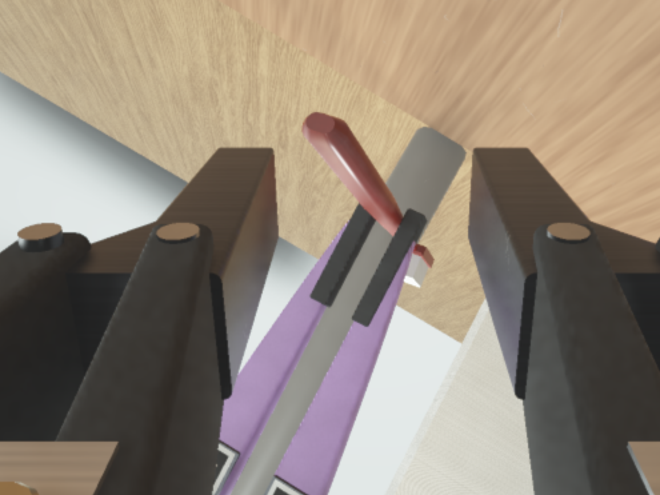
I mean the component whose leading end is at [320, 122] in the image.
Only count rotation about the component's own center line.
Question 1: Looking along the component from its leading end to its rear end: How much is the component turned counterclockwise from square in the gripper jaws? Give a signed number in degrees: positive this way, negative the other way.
6
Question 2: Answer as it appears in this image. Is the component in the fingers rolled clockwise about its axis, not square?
no
